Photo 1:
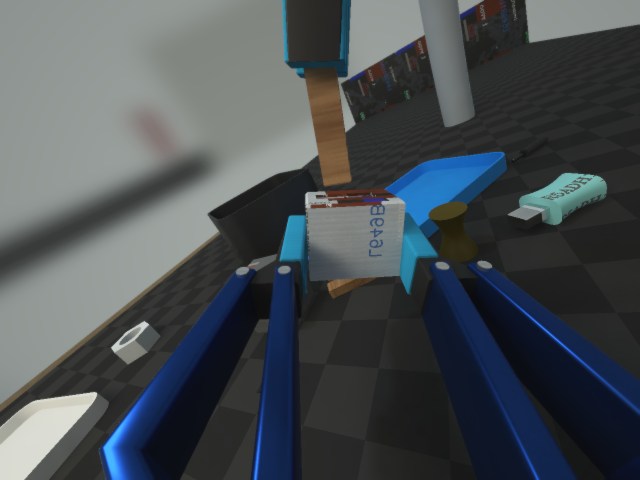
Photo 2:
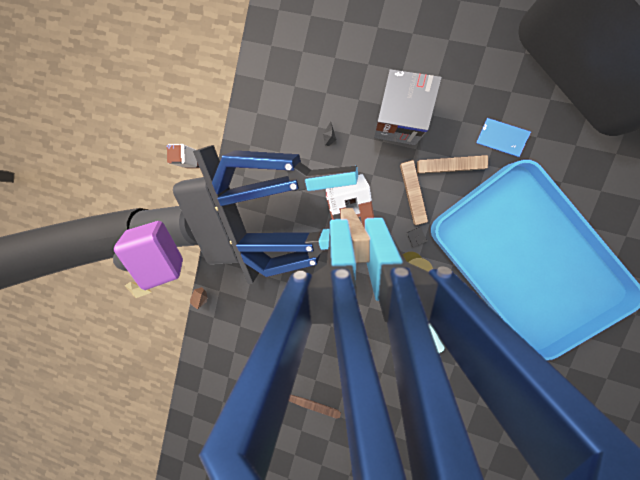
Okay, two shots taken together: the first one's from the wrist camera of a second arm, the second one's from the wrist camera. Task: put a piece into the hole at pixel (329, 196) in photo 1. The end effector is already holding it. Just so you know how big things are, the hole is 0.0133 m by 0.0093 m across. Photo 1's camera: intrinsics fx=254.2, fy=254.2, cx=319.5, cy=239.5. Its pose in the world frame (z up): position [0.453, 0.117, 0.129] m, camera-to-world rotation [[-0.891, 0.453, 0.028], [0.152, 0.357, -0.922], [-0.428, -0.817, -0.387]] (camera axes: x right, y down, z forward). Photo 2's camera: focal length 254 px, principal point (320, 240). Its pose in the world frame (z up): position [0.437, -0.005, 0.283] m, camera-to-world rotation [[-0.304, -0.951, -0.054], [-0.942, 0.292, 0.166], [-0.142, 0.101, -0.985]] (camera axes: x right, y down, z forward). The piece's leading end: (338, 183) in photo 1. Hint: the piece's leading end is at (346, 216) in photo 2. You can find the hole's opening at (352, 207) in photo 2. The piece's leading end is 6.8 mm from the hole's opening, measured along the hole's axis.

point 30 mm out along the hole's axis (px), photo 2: (357, 224)

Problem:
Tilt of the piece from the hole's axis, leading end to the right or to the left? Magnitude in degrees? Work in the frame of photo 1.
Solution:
8° right

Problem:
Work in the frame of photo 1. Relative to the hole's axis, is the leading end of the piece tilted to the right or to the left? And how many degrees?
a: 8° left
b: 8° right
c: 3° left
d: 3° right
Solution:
b

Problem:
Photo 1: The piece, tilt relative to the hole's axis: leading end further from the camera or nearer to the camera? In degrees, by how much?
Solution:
2° nearer

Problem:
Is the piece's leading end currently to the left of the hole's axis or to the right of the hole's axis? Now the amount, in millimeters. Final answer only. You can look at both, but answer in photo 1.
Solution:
4.2 mm right

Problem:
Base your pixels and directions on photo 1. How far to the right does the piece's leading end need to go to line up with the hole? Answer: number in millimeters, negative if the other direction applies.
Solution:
-4.2

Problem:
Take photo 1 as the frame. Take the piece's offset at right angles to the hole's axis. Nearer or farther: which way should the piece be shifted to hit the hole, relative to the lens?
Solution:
Farther

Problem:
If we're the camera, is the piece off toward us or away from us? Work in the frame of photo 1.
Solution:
toward us
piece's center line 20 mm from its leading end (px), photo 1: (331, 136)
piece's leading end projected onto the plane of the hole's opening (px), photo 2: (346, 213)
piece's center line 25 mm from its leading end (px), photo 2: (351, 227)
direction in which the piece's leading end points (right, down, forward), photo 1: [0.18, 0.93, 0.32]
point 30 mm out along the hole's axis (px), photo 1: (328, 128)

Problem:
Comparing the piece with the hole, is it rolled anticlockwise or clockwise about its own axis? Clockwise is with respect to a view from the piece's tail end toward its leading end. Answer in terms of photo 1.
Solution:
clockwise

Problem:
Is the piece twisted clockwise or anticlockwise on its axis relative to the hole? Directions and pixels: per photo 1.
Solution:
clockwise
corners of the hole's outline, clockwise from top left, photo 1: (315, 195), (342, 193), (344, 197), (316, 199)

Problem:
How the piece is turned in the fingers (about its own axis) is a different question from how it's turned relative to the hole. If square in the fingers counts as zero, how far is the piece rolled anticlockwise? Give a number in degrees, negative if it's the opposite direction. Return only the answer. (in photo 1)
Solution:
0
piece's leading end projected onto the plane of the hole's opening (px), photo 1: (338, 198)
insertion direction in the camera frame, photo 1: [0.04, 0.93, 0.37]

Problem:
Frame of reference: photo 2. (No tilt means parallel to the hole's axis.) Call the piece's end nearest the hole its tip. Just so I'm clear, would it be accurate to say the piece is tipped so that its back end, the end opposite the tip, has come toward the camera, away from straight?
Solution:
Yes
